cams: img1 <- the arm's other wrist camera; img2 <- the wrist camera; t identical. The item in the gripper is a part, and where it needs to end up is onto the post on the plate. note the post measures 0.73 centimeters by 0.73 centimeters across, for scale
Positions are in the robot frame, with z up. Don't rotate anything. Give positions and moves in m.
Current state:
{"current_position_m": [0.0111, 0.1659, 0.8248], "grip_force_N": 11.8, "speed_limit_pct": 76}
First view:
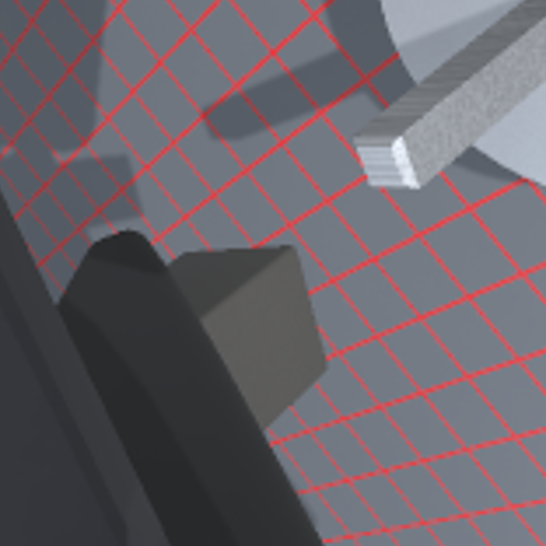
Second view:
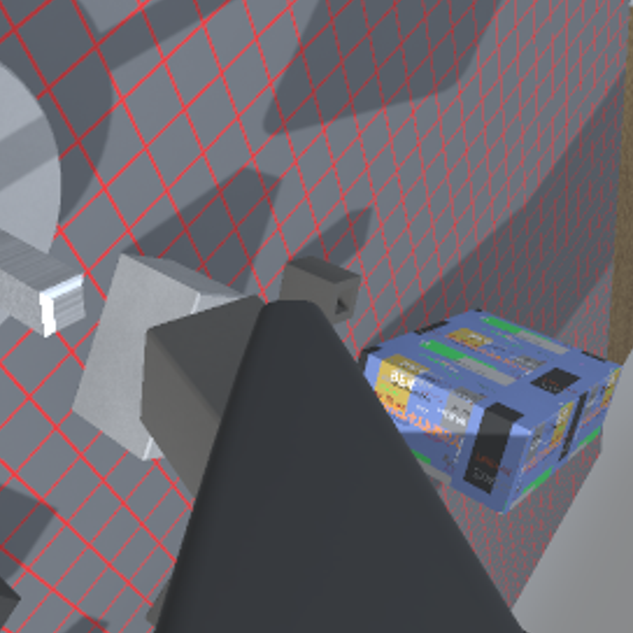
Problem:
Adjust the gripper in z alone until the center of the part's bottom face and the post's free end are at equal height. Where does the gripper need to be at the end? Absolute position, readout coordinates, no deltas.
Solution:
[0.0111, 0.1659, 0.7993]
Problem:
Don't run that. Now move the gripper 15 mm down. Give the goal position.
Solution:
[0.0111, 0.1659, 0.8098]
